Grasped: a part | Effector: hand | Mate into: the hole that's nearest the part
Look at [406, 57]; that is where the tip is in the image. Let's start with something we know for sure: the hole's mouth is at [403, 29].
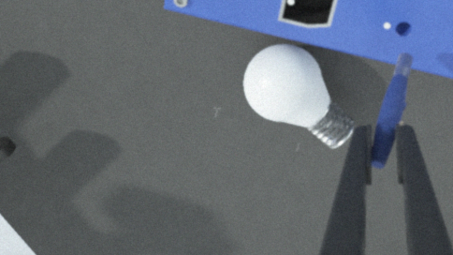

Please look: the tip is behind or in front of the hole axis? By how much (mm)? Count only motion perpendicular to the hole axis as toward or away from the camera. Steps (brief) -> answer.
Tip at [406, 57], hole at [403, 29]
Gap along the axis ≈ 11.4 mm
Pushed straight in, it lands at [404, 39]
Its miss has a component of 9.8 px away from the viewer
Scale that way ≈ 2.66 px/mm
Offset = 9.8 / 2.66 = 3.7 mm
Final answer: behind, 3.7 mm
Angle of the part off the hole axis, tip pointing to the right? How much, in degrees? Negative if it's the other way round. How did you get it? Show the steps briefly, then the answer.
Tip at [406, 57]
30 mm back along its center line: [383, 141]
If it were straight, that would be at [412, 117]
The difference has a component of 32.5 px to the left
At about 3.79 px/mm, that's 32.5 / 3.79 = 8.6 mm
Its rear end leans asin(8.6 / 30) = 17° that way, so its tip points to the right
Final answer: 17
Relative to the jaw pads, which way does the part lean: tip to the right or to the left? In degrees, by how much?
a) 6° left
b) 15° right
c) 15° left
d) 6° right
b
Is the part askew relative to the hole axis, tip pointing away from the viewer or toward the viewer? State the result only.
toward
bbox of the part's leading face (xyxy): [398, 52, 413, 61]
